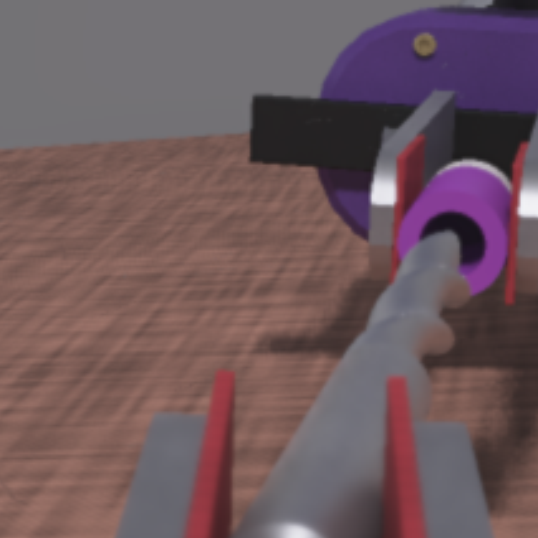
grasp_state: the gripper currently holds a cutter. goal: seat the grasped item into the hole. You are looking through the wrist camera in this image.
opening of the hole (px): (452, 244)

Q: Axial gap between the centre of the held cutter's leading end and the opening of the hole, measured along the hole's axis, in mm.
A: Can't tell exactly when looking along the axis: about 21 to 45 mm. A side view would help.
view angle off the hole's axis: 12°
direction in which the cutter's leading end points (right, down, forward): [0.17, -0.06, 0.98]
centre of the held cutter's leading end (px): (442, 265)
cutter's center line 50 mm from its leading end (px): (394, 366)

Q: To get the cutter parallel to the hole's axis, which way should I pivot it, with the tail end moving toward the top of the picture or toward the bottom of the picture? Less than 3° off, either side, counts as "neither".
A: neither
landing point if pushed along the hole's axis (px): (459, 229)
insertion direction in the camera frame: [0.17, -0.06, 0.98]

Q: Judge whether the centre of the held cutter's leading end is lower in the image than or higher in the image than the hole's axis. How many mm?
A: higher, 2.2 mm

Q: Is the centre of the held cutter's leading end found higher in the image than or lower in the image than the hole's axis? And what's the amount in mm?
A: higher, 2.2 mm
